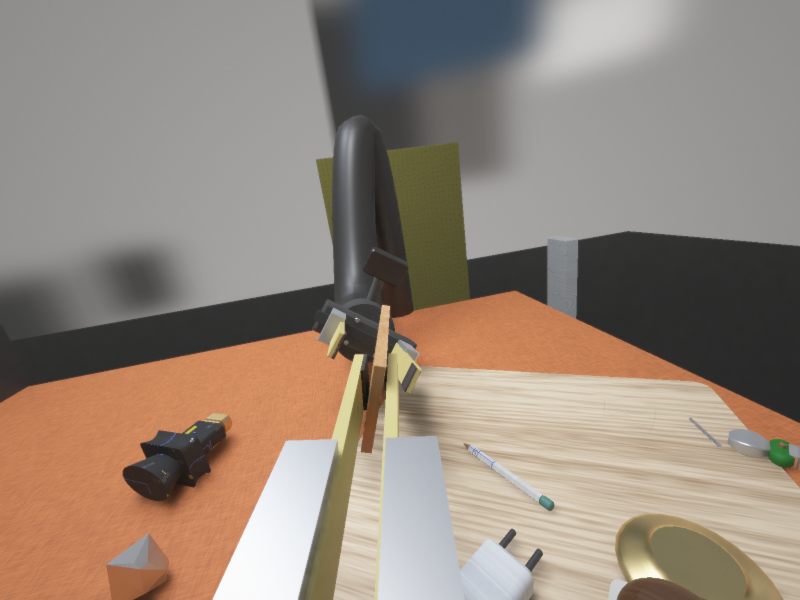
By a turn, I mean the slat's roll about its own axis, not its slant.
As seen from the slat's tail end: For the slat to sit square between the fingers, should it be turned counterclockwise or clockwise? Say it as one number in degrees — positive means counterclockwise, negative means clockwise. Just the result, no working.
11
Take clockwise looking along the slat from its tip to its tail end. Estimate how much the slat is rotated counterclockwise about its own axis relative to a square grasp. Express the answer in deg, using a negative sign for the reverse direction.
11
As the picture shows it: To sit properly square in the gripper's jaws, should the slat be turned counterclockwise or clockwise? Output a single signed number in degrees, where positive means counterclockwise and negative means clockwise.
11
